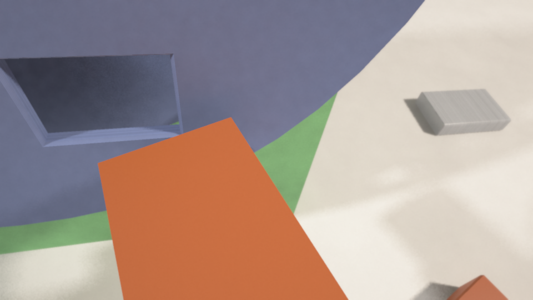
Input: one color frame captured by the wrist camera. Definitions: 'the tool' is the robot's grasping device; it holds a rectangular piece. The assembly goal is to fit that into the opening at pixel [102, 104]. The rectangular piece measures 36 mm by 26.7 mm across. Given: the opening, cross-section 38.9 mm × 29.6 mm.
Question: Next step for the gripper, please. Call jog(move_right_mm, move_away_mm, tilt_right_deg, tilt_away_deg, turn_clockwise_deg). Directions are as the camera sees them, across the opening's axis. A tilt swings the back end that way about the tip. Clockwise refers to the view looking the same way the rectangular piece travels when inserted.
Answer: jog(-20.8, -11.3, -12, 11, 7)

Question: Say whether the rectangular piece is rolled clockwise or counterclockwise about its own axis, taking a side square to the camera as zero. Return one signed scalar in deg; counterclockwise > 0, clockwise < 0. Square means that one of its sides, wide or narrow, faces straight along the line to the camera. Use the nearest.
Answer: -1.7
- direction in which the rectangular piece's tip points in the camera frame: [-0.44, -0.64, 0.63]
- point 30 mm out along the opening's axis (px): (89, 199)
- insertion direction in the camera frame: [-0.19, -0.78, 0.60]
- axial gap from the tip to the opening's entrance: 13.1 mm
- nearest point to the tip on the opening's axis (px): (97, 141)
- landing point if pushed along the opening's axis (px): (176, 135)
